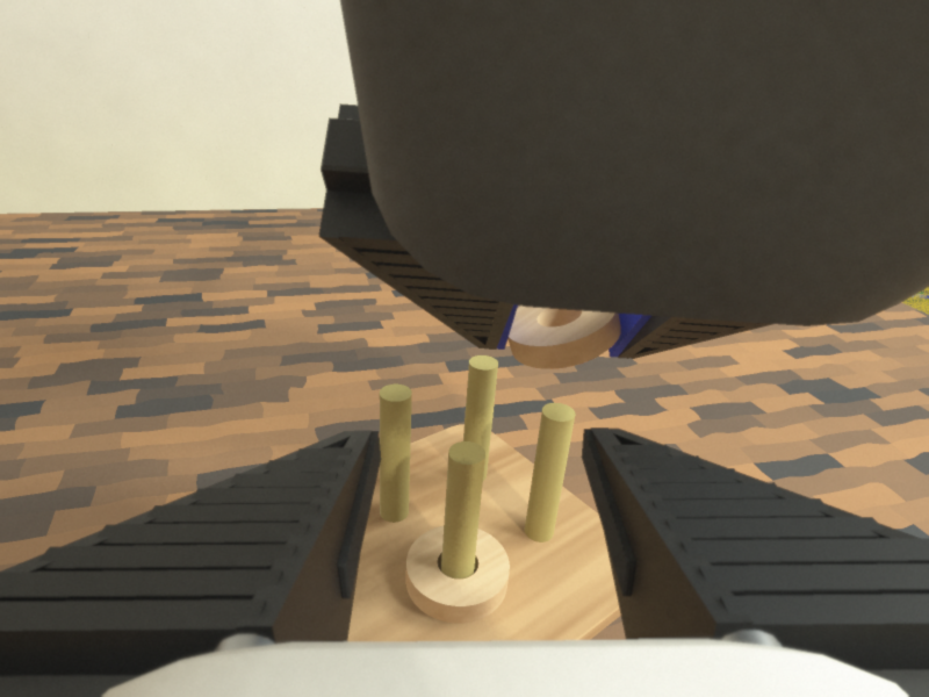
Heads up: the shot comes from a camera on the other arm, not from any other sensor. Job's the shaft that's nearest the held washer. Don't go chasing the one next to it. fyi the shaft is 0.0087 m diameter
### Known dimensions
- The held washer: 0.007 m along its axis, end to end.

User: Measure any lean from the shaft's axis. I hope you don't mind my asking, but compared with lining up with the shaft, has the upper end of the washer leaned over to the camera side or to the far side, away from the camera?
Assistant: Camera side
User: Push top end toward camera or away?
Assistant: away
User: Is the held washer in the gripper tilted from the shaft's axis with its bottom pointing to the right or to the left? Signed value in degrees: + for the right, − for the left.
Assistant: 19
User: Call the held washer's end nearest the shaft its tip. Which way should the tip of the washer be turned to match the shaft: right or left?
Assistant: Left
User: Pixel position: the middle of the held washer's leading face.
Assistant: [565, 337]
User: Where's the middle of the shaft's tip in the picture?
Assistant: [558, 411]
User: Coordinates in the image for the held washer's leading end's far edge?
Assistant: [567, 311]
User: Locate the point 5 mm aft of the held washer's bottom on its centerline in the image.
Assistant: [560, 320]
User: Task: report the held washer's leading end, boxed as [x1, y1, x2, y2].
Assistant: [511, 309, 621, 369]
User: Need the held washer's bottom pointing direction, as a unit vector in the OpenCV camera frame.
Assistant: [0.29, 0.83, 0.47]
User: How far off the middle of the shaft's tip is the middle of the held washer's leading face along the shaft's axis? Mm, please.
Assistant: 21.8 mm
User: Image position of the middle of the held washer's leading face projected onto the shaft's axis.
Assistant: [570, 337]
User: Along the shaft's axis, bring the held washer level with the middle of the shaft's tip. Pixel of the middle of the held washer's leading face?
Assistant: [553, 412]
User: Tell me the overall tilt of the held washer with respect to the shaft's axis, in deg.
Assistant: 20°
